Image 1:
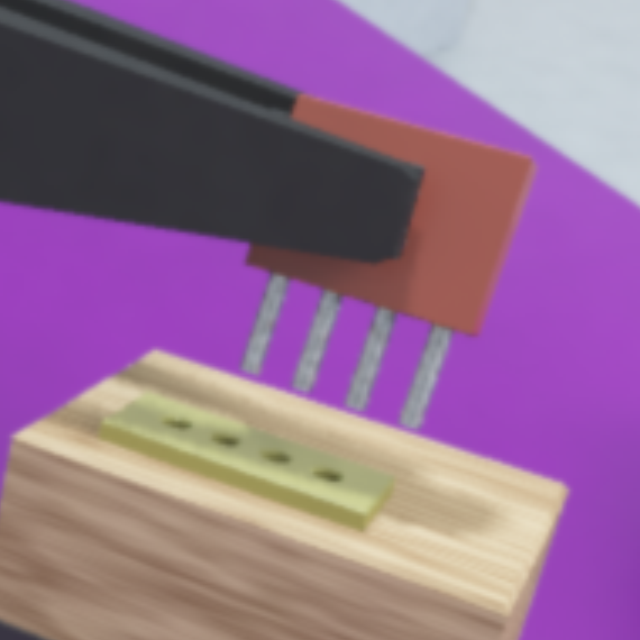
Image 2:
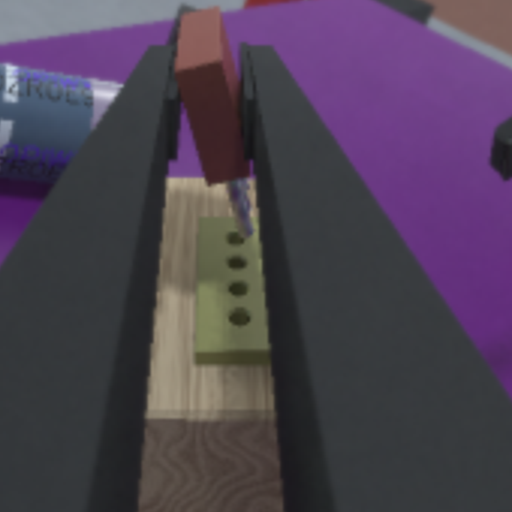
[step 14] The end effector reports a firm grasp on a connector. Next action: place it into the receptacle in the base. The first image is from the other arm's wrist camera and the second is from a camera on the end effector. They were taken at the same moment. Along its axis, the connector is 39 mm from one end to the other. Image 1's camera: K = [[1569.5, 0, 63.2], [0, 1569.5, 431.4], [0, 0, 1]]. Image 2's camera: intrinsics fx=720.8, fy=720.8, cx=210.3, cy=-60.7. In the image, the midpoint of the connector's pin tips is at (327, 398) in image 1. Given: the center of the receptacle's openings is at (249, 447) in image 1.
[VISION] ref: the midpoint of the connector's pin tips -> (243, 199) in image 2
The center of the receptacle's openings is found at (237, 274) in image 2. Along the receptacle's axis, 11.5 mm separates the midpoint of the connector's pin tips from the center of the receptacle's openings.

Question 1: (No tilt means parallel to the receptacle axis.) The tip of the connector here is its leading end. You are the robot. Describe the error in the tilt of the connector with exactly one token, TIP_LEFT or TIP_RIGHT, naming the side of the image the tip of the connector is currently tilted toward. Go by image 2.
TIP_RIGHT
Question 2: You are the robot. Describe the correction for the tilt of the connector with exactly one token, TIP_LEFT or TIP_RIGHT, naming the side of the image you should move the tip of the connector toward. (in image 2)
TIP_LEFT
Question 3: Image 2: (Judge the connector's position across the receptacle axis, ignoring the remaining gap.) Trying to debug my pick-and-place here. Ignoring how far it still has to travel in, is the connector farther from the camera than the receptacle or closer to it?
Farther
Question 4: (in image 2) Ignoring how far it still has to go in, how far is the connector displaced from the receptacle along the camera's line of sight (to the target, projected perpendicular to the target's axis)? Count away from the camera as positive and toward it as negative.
+10 mm
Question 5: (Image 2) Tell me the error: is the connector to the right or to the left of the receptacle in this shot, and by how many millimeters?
To the right, 1 millimeter
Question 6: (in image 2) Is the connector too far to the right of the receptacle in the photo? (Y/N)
Y
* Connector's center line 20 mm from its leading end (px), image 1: (373, 262)
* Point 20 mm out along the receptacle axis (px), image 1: (281, 320)
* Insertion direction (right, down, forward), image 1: [-0.18, 0.91, 0.37]
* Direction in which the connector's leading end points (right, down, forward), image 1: [-0.30, 0.94, 0.14]
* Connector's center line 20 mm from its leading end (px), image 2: (221, 117)
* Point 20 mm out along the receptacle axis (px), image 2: (239, 188)
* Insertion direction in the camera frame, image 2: [-0.01, 0.97, 0.23]
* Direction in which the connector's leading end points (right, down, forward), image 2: [0.25, 0.95, 0.21]
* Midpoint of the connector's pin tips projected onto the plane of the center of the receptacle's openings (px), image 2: (242, 245)
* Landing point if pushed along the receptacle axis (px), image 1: (307, 471)
